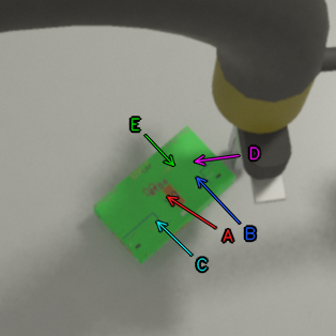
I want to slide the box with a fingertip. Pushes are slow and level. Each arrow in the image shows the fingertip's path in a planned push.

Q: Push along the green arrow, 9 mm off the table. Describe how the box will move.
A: It slides, and turns clockwise by about 20° (seen from above).
